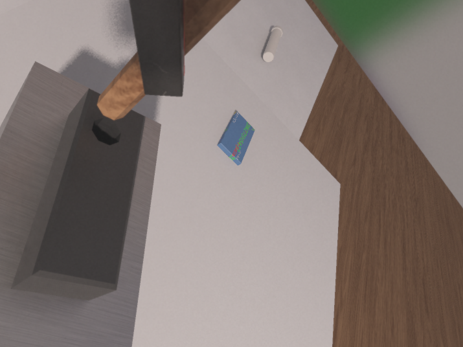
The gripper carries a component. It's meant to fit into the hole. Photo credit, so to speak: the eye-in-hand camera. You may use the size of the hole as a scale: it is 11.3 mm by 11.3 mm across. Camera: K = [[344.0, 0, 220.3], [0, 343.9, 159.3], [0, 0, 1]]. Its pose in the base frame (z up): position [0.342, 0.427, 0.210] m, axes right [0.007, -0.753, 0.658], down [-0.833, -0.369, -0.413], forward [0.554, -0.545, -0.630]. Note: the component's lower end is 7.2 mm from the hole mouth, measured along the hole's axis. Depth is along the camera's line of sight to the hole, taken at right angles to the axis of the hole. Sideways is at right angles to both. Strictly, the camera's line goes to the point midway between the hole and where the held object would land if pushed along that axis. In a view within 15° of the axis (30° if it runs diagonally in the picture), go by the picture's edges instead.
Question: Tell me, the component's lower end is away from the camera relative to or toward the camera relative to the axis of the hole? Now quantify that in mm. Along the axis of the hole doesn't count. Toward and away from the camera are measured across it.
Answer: 5 mm away
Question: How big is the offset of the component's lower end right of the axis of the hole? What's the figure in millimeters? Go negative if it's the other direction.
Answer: -5
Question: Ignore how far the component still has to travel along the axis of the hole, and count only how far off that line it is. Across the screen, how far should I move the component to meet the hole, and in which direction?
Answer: 5 mm to the right
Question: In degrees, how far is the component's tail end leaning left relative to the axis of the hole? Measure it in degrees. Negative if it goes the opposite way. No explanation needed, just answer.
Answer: -1
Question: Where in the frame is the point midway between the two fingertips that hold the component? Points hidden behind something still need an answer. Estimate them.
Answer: (168, 60)
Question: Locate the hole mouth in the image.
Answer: (106, 131)
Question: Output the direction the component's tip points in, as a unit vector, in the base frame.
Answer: [0.00, 0.01, -1.00]
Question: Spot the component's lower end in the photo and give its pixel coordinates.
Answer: (111, 106)
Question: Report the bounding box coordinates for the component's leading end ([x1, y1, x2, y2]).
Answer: [97, 94, 124, 119]
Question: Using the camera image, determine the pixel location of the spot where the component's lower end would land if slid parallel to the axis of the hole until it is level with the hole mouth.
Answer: (103, 116)
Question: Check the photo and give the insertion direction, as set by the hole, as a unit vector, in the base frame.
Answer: [0.00, 0.00, -1.00]
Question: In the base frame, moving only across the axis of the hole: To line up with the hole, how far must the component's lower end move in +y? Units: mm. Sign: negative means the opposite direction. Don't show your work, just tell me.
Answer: -3
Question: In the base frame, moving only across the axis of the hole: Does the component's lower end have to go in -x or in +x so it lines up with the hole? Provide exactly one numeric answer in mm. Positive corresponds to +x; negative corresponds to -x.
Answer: -6
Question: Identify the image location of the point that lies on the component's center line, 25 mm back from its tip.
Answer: (145, 69)
